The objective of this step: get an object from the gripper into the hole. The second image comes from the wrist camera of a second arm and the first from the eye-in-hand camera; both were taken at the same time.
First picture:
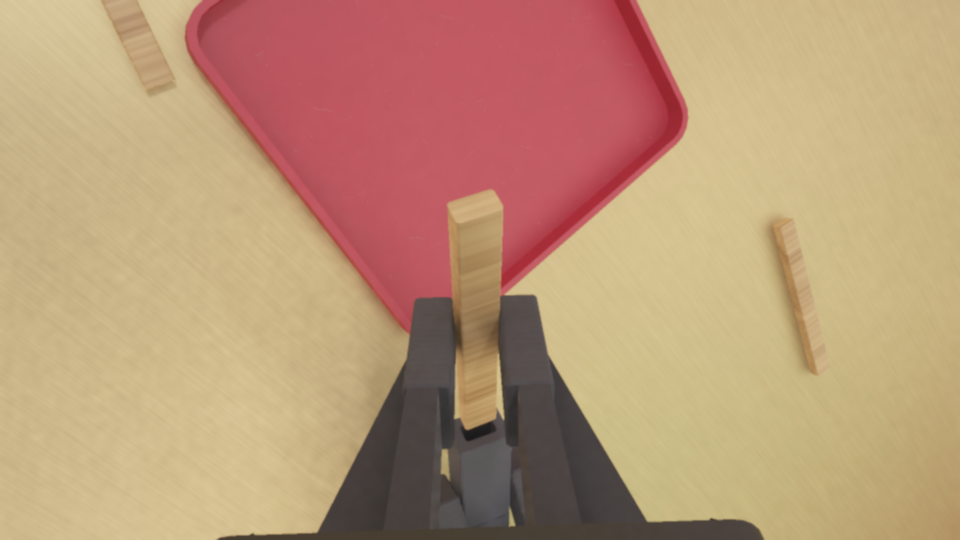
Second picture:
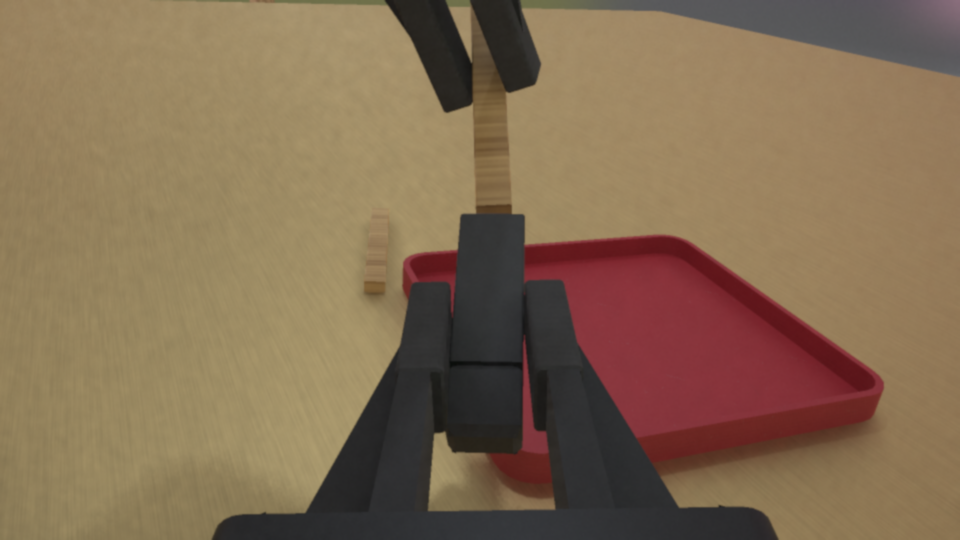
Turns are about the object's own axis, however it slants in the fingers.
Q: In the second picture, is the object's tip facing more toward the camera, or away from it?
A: Toward
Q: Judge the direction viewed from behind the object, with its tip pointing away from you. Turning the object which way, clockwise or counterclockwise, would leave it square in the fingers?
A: Clockwise
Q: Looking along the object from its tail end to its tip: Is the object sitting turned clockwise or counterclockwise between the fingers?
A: Counterclockwise
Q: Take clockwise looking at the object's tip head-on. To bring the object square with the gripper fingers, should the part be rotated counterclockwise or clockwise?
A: Counterclockwise
